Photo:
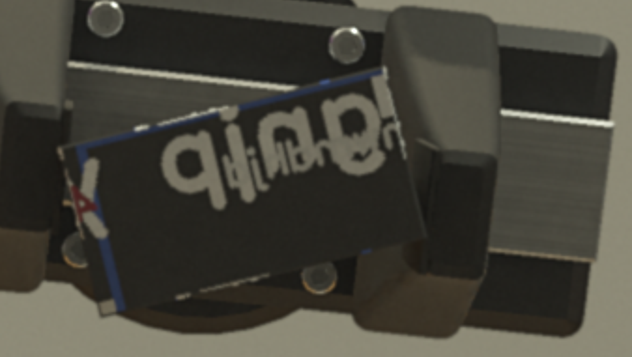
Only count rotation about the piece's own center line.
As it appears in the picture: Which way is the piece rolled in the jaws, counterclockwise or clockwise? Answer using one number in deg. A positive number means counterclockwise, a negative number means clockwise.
20.2
